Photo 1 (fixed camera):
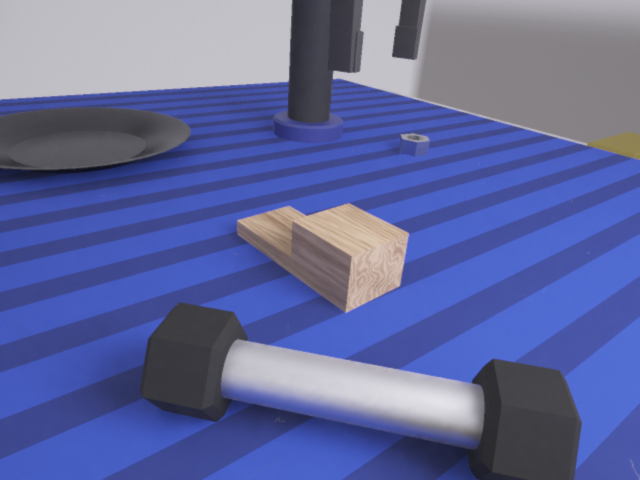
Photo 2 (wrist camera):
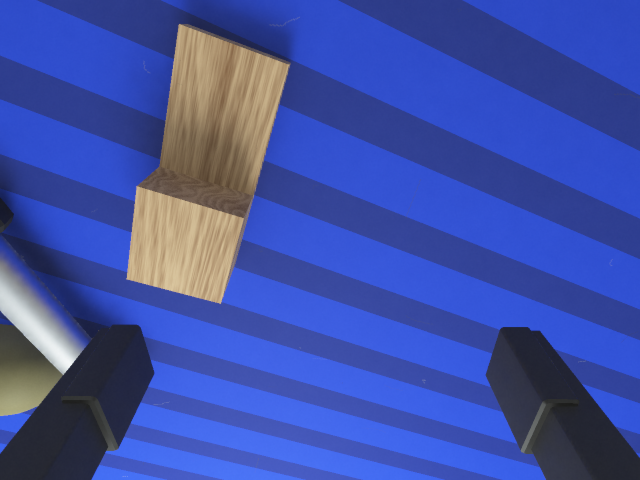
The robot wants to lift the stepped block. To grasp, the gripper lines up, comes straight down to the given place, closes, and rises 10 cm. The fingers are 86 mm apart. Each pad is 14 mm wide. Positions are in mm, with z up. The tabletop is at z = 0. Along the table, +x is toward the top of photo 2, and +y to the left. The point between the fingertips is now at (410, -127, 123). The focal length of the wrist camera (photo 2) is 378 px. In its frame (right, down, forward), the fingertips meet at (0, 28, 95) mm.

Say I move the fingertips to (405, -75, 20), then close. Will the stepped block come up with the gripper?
Yes.

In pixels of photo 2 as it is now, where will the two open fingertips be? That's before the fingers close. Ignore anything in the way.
(129, 200) and (302, 201)

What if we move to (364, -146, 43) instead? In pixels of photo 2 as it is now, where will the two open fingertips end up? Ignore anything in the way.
(271, 296) and (445, 297)

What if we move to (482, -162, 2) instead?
(301, 21) and (499, 22)
